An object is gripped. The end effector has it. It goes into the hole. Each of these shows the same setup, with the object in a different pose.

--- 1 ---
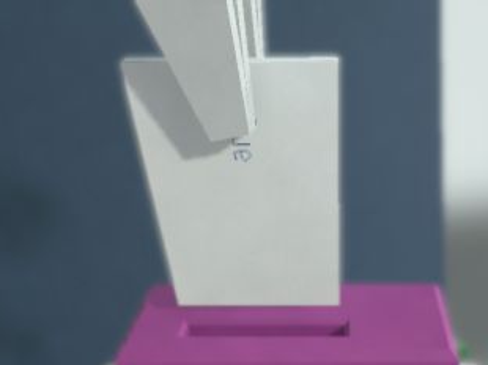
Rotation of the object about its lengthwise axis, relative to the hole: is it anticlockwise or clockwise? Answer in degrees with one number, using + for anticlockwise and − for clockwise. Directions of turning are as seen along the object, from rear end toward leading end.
0
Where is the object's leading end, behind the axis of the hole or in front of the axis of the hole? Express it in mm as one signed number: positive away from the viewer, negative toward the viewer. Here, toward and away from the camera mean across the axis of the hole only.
0
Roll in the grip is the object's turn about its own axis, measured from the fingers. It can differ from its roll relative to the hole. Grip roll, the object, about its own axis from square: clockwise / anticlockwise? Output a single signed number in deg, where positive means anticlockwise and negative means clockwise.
3
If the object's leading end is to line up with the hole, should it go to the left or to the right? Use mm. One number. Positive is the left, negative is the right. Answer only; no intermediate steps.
0
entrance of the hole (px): [265, 327]
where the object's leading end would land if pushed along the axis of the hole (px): [262, 328]

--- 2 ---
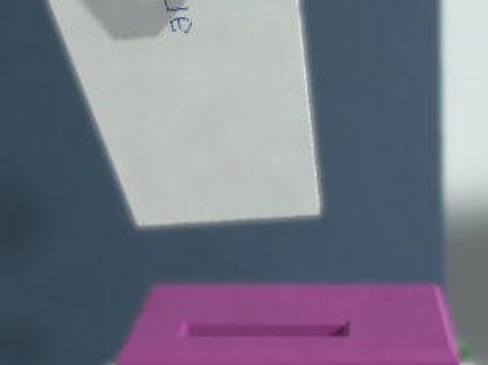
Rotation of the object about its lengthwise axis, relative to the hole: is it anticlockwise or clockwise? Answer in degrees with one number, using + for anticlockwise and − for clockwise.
0
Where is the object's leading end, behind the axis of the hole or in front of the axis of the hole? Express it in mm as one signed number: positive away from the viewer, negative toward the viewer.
-1
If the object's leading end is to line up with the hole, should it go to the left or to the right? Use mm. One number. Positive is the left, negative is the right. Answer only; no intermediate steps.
-3
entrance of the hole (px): [265, 327]
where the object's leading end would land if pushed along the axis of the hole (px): [245, 332]

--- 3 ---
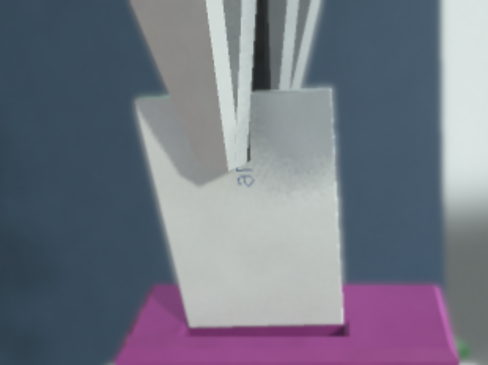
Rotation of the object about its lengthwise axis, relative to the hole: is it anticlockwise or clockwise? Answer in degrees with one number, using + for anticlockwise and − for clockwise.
-2
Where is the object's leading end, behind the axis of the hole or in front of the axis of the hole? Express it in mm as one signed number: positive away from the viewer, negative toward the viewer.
0
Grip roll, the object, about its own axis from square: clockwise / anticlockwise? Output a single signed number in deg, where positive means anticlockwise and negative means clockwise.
25
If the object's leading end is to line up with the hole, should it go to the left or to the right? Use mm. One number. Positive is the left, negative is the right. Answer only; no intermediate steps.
0
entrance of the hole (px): [265, 327]
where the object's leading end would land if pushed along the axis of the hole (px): [267, 327]
